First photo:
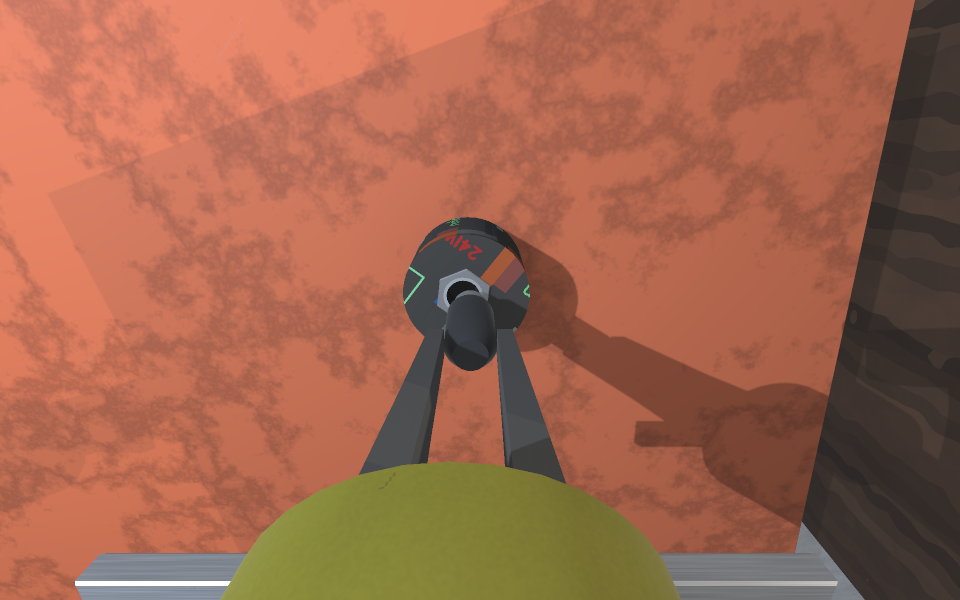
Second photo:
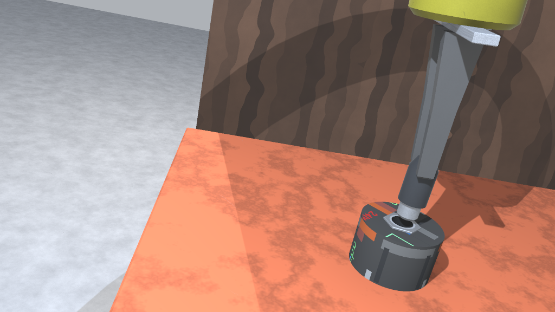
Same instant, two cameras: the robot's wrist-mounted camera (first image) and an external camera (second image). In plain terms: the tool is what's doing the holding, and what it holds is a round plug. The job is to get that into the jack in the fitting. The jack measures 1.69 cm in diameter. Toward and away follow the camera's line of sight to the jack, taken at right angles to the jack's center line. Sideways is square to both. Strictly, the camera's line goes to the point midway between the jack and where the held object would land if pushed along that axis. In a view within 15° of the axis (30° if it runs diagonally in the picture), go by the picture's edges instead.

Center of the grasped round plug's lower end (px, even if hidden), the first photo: (470, 303)
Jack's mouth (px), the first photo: (463, 296)
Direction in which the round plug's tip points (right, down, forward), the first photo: [-0.03, -0.41, 0.91]
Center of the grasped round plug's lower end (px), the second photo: (406, 217)
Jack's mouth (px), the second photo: (402, 221)
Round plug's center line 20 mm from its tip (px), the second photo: (414, 194)
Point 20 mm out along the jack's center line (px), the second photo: (409, 199)
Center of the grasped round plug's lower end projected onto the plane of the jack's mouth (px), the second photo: (405, 220)
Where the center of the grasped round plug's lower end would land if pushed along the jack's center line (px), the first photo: (470, 301)
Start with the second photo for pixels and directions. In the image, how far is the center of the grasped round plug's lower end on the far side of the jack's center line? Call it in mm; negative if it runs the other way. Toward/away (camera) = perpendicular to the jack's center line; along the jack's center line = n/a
4.1
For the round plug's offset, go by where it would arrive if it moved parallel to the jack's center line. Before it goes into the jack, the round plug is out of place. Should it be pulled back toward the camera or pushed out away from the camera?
Pulled back
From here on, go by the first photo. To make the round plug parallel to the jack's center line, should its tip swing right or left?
Right
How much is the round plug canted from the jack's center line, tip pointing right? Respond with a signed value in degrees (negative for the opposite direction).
-2
